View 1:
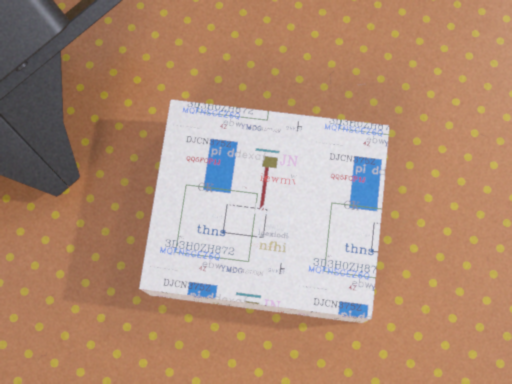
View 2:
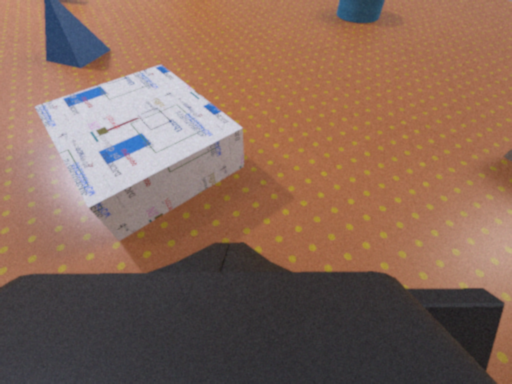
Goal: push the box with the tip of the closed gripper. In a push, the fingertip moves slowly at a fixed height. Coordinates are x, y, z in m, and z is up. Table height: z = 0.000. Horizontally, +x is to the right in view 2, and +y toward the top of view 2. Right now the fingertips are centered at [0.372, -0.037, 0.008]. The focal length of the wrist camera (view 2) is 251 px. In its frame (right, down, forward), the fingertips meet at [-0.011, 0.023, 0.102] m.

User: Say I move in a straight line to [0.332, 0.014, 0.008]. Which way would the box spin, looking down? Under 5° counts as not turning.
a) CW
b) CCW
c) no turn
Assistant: c

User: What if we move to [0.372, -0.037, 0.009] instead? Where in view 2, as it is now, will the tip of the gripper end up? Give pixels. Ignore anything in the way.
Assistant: [229, 246]
